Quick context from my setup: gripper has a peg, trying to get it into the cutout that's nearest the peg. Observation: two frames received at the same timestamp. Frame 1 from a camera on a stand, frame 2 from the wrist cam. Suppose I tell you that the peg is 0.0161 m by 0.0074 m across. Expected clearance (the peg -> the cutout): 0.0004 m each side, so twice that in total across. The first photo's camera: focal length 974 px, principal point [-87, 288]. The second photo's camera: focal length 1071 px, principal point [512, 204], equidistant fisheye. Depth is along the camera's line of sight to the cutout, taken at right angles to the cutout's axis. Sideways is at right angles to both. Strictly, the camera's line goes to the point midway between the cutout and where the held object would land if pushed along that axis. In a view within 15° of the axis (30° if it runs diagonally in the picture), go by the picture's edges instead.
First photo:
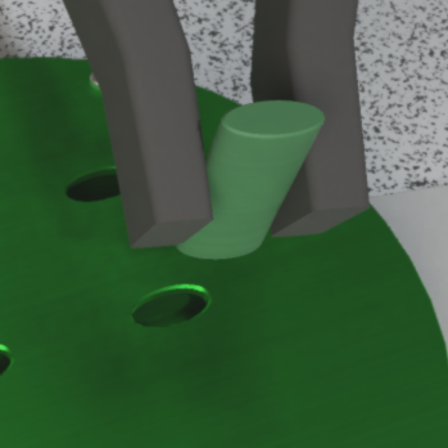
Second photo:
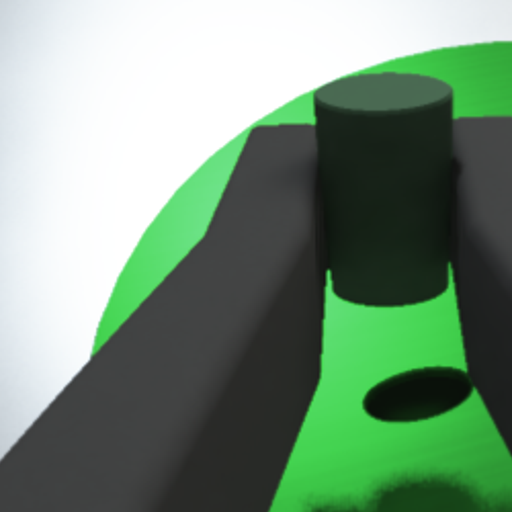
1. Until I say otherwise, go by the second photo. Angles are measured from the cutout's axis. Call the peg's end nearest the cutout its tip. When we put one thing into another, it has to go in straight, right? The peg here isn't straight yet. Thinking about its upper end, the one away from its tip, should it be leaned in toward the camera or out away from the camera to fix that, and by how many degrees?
In toward the camera, 4 degrees.
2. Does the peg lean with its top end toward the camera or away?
away
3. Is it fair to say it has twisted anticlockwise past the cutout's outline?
No
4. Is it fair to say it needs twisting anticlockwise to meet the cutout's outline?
Yes
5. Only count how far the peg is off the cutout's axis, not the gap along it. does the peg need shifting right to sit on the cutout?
yes
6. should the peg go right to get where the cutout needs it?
yes
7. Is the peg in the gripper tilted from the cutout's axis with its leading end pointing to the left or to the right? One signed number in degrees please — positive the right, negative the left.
1
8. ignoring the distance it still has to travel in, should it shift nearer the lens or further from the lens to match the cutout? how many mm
nearer the lens, 2.5 mm
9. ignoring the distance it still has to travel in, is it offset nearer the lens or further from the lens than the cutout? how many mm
further from the lens, 2.5 mm
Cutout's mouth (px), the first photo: [170, 305]
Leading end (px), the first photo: [218, 243]
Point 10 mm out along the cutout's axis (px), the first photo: [179, 278]
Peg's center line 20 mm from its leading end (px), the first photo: [247, 177]
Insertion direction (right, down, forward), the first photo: [0.05, 0.56, 0.83]
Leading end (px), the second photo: [390, 288]
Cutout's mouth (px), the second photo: [418, 394]
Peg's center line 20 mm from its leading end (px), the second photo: [386, 185]
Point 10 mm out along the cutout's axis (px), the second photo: [419, 360]
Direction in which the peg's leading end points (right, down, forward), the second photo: [-0.06, 0.69, 0.72]
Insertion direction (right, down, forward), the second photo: [-0.08, 0.64, 0.76]
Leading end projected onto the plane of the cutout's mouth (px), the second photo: [391, 380]
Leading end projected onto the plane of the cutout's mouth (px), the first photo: [192, 314]
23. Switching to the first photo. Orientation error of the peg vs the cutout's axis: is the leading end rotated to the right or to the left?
Left
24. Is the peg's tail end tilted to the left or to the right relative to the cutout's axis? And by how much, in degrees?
3° right
